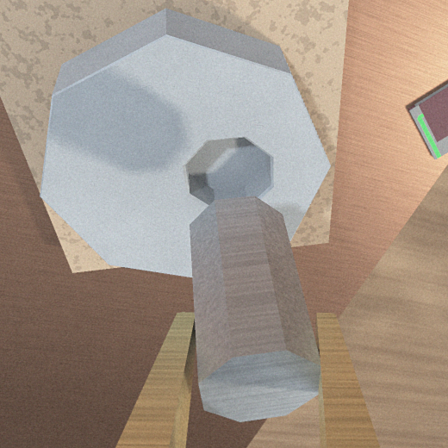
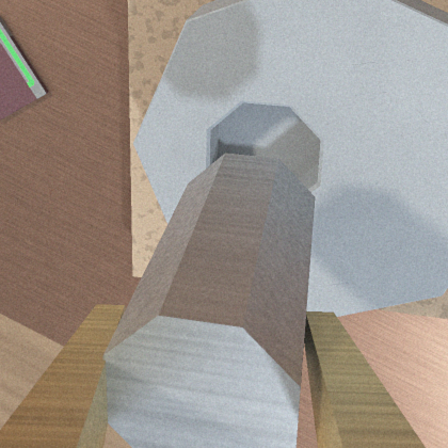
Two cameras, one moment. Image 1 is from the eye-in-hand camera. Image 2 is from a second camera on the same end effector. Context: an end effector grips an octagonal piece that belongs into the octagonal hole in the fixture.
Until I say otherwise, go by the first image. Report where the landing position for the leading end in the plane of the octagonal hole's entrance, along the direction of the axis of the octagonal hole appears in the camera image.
[228, 177]
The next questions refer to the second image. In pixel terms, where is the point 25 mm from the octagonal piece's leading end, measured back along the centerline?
[232, 278]
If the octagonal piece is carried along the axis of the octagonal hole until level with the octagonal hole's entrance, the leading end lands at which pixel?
[264, 157]
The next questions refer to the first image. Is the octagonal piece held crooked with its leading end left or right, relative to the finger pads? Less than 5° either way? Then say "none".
Left
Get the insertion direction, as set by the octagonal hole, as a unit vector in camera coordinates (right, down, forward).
[-0.15, -0.68, 0.71]
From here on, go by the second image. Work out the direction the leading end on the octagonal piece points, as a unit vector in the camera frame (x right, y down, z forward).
[0.19, -0.28, 0.94]
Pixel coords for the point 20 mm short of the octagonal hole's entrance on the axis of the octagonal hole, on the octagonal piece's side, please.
[254, 191]
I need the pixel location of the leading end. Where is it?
[249, 213]
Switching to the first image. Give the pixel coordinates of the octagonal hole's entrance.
[229, 176]
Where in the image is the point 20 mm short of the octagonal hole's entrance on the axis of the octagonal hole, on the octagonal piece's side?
[235, 211]
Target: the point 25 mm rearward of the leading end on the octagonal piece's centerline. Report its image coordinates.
[246, 291]
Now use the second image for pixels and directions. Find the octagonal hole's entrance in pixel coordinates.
[263, 157]
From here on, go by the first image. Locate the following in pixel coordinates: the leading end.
[237, 233]
